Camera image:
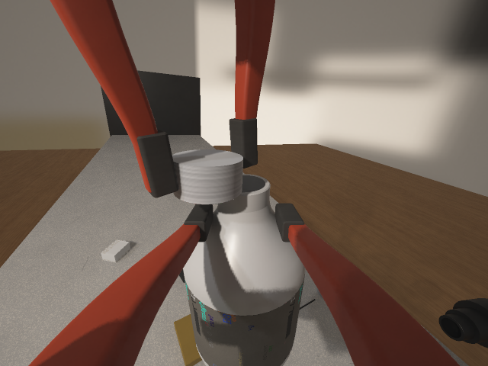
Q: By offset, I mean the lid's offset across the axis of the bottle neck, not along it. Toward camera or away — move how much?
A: 9.9 mm away from the camera.

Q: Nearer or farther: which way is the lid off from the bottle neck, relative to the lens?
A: Nearer

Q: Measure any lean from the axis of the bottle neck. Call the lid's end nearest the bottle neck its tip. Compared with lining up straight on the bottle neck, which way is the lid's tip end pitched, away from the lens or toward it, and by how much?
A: Toward the lens, 2.1°

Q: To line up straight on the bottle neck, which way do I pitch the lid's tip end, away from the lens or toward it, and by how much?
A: Away from the lens, 2.1°

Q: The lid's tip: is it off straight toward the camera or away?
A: Toward, by 2.1°.

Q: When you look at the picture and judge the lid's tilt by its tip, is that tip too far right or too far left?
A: The tip is too far left.

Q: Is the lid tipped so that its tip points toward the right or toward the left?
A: Its tip points toward the left.

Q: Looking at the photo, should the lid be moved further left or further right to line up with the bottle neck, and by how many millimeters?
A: Further right, 16.5 mm
